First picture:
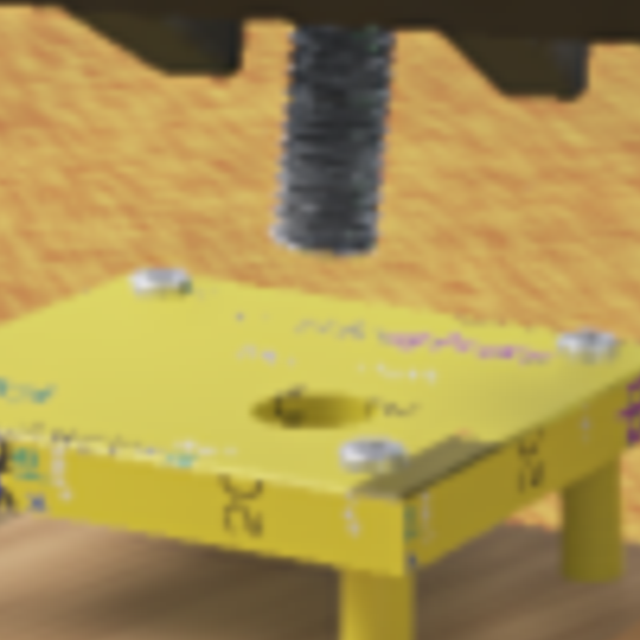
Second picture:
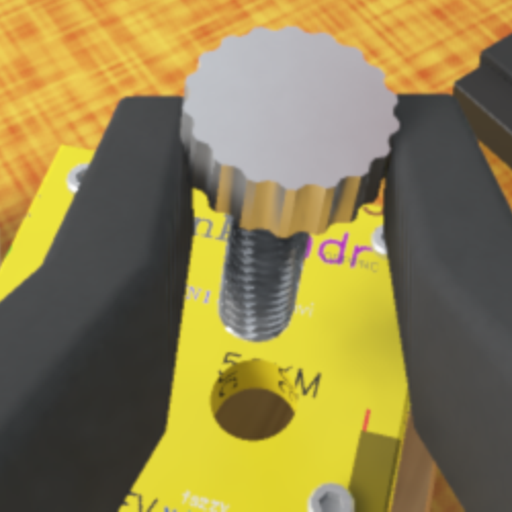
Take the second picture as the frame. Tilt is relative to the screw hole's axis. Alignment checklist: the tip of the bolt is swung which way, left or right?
left

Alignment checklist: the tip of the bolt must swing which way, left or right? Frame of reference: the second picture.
right

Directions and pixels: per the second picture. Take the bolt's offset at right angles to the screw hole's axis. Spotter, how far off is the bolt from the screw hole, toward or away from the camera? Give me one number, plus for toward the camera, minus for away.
-3 mm

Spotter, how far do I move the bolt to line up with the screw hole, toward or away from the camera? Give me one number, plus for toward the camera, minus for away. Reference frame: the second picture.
+3 mm
